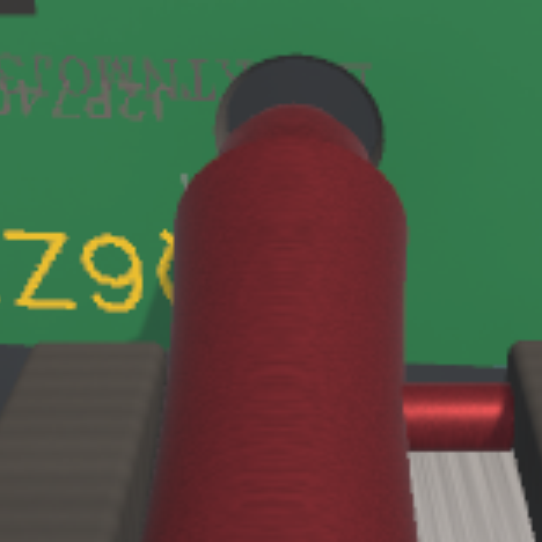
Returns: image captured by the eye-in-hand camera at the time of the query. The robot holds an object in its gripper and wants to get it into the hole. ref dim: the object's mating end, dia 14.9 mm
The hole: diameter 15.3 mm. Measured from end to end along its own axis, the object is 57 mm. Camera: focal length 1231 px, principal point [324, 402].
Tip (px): [294, 151]
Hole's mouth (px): [299, 136]
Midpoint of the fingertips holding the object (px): [336, 379]
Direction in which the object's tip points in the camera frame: [0.00, -0.73, 0.68]
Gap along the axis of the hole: 3 mm
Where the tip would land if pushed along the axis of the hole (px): [297, 136]
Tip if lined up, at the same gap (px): [295, 151]
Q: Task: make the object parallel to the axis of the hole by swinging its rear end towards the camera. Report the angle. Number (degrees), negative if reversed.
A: 8
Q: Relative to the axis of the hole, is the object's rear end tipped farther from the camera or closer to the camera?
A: Farther
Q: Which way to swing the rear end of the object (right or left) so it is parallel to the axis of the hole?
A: Left
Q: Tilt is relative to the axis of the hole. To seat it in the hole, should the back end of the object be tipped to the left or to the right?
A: left
